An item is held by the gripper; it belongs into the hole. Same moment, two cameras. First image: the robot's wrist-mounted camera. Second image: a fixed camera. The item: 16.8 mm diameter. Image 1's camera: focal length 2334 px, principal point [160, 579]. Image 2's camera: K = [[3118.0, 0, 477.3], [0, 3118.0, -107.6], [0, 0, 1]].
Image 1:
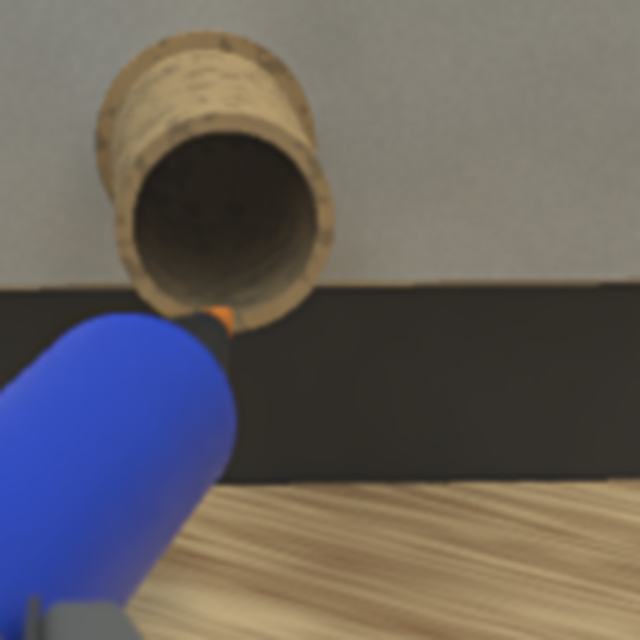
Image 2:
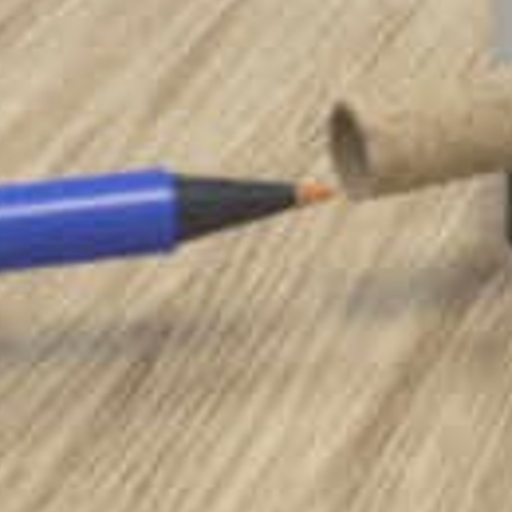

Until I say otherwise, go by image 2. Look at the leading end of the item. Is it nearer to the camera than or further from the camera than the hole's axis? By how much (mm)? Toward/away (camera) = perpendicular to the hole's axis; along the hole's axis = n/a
further, 3 mm
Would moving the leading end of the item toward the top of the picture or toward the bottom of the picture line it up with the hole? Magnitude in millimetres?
up, 7 mm
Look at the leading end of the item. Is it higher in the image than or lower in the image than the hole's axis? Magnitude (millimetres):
lower, 7 mm
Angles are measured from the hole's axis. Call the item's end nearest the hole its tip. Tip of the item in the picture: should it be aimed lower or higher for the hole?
higher
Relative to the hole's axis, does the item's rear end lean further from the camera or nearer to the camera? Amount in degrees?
further, 15°
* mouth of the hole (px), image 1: [225, 223]
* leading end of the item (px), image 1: [224, 315]
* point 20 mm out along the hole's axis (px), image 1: [236, 270]
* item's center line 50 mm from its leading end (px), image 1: [72, 483]
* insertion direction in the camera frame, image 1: [-0.02, -0.34, 0.94]
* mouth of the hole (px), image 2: [348, 150]
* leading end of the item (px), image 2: [337, 191]
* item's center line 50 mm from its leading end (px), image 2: [81, 220]
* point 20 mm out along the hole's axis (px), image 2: [254, 170]
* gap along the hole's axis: 3 mm
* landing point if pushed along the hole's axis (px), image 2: [349, 188]
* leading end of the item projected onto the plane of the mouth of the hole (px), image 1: [222, 309]
